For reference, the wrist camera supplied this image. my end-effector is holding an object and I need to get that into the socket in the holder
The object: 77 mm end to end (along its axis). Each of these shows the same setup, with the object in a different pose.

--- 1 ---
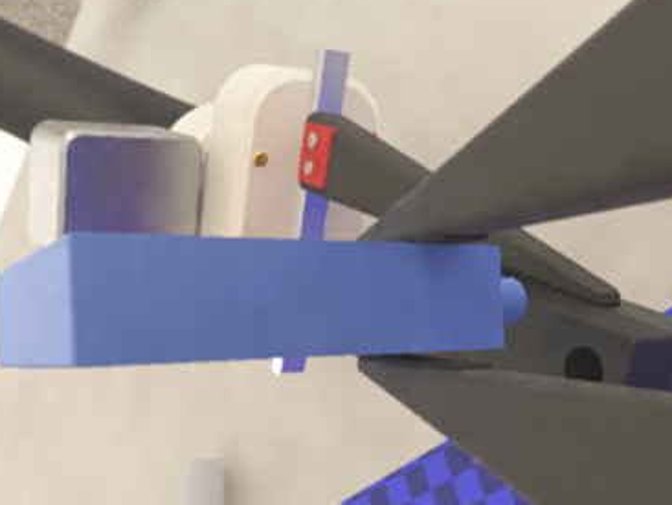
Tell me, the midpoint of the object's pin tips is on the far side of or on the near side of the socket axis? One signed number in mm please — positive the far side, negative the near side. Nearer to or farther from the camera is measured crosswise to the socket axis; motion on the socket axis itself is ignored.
+4.2

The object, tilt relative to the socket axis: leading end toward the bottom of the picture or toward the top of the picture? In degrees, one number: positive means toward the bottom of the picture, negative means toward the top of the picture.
+1

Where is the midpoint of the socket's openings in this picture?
(521, 341)

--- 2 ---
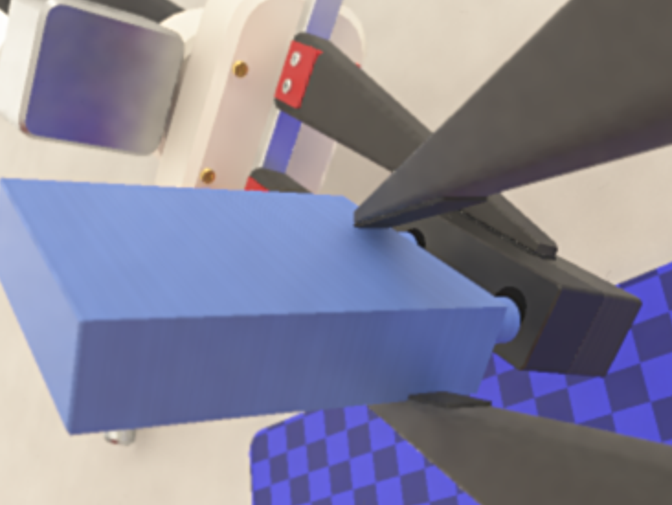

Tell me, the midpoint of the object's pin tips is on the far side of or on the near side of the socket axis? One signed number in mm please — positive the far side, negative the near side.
-4.4

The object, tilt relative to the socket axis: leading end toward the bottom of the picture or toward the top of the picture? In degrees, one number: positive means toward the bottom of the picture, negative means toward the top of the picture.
-8

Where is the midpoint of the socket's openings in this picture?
(456, 276)

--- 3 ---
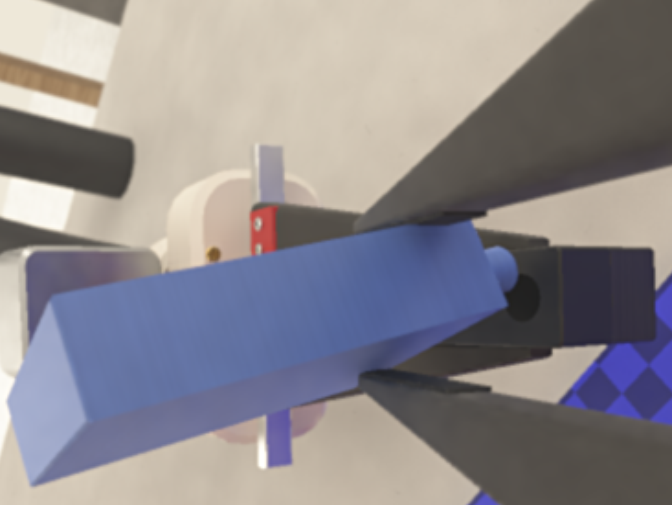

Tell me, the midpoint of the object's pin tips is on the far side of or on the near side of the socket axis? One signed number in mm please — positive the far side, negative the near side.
0.0

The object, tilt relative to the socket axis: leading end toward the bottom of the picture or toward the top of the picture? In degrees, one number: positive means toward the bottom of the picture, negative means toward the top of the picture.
-10

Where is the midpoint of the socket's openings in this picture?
(462, 300)

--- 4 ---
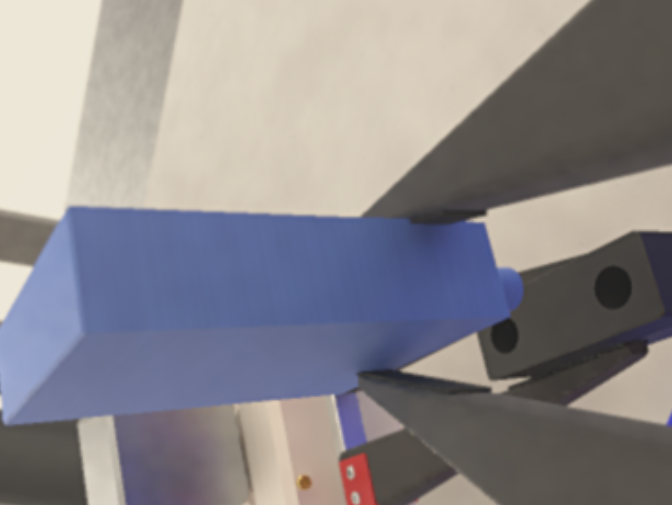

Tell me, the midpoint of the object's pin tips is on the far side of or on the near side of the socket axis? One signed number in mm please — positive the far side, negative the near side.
0.0

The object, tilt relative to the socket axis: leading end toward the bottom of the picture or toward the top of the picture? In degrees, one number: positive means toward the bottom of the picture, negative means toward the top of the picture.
0

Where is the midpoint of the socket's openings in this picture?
(554, 313)

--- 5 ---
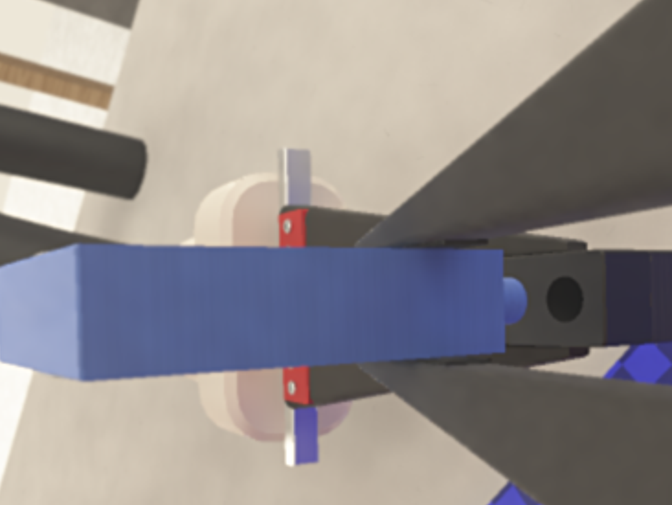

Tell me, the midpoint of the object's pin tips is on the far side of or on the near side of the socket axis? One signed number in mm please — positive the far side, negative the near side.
0.0

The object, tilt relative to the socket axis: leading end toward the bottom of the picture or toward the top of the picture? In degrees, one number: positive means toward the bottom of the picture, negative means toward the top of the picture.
0

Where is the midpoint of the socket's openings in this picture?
(503, 301)

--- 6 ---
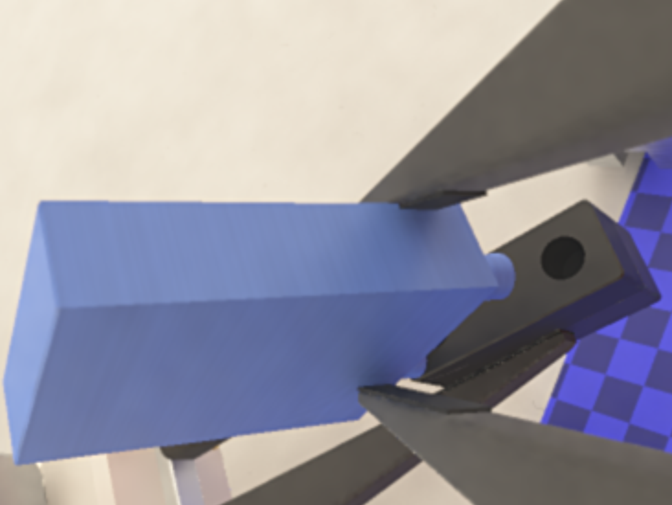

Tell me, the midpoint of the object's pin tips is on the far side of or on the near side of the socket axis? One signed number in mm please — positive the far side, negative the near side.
+0.2

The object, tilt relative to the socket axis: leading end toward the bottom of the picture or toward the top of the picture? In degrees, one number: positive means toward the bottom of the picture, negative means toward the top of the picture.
-18

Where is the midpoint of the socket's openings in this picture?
(493, 295)
